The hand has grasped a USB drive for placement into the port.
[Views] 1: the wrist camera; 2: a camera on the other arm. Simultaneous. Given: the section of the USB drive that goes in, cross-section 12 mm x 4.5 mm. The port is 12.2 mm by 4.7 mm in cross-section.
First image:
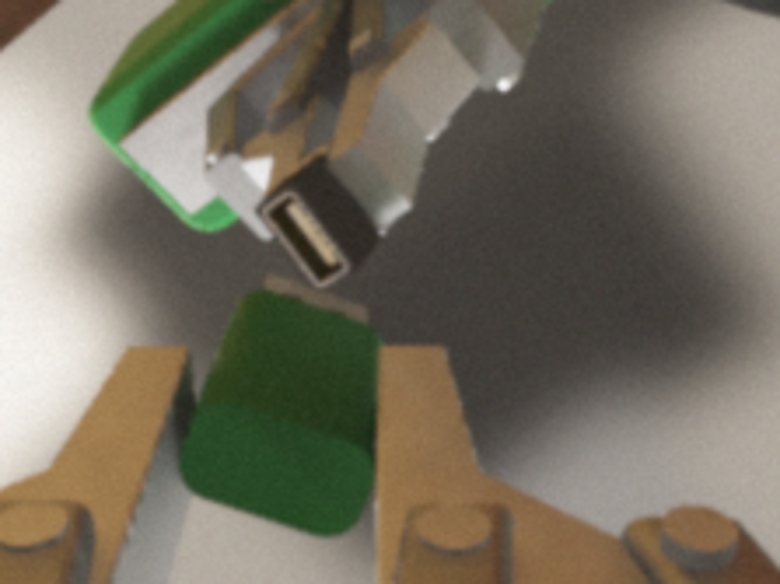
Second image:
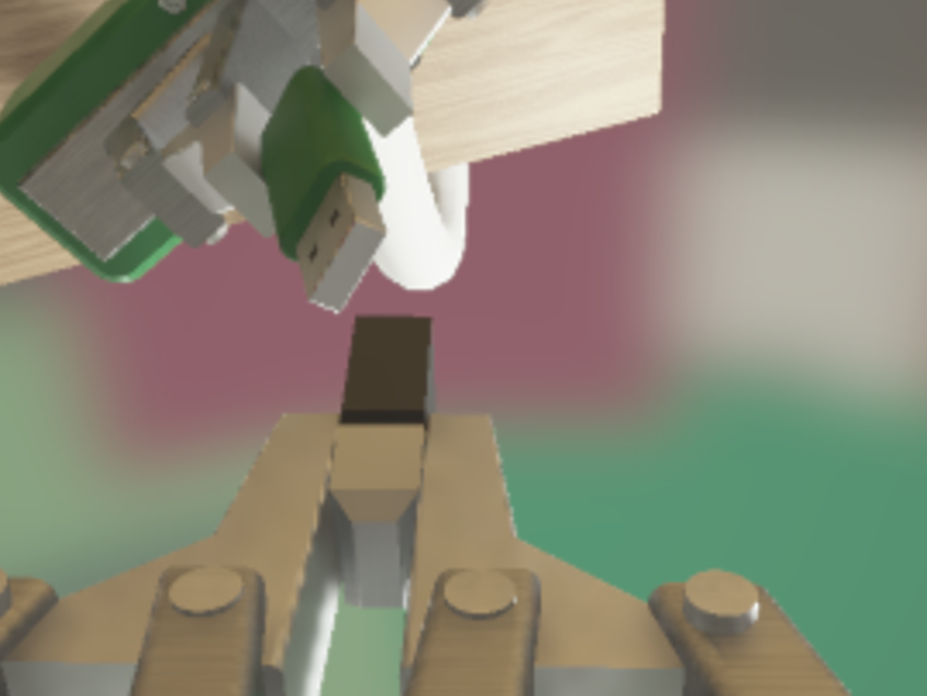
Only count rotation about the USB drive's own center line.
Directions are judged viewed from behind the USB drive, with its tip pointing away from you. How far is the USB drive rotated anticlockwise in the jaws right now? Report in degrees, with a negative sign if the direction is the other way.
-20

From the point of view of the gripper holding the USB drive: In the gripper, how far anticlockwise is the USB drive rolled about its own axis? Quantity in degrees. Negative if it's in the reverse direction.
-20

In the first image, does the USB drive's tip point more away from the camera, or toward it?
Away

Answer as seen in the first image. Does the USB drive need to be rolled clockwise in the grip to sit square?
No

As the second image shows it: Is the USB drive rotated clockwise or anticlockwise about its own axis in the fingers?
Anticlockwise
